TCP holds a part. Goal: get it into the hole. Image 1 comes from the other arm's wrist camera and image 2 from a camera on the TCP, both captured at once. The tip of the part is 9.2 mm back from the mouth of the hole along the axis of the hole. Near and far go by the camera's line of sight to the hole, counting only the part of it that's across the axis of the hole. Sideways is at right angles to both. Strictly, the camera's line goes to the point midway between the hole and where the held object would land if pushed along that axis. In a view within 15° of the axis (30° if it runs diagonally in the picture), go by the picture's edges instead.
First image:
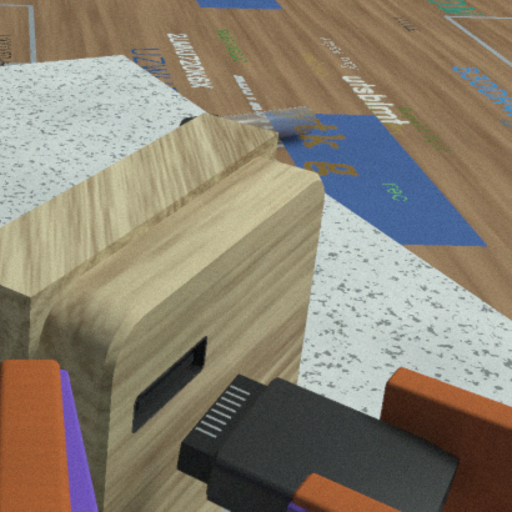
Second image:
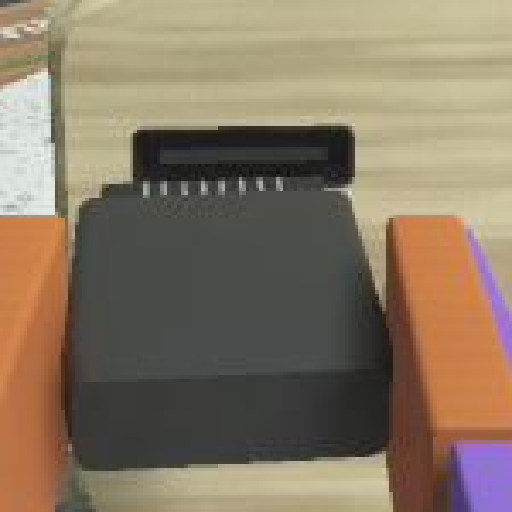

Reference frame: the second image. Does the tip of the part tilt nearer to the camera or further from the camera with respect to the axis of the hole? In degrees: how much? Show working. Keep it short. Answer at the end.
If it were straight, the part would be seen about 24° from end-on
It's seen about 28° from end-on
Its tail end leans 28 - 24 = 4° further from the camera, so its tip points nearer to the camera
=> Nearer, 4°

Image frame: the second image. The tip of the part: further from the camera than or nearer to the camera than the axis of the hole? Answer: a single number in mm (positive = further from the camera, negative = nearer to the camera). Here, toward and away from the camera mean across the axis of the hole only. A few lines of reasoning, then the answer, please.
The second image: tip at [212, 203], hole at [243, 158]
The first image: tip at [208, 419], hole at [171, 382]
Let g be the gap along the axis, d the offset away from the second image's camera, and s the offset to the right in the second image
s ≈ -3.2 mm
In the second image it looks 4.9 mm out along the axis: 0.37 g + 0.93 d + 0.02 s = 4.9
In the first image it looks 8.0 mm out along the axis: 0.93 g + 0.21 d + 0.31 s = 8.0
Solving: g = 9.3 mm, d = 1.6 mm
=> +1.6
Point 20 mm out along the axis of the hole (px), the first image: [276, 427]
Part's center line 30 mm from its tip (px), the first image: [383, 498]
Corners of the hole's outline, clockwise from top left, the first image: [136, 399], [206, 337], [202, 367], [133, 431]
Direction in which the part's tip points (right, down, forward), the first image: [-0.83, -0.29, 0.47]
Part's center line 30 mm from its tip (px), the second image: [227, 363]
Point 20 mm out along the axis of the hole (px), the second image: [242, 232]
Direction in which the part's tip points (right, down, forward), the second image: [-0.09, -0.28, 0.96]
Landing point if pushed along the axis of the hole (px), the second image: [214, 170]
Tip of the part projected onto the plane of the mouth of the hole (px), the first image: [161, 398]
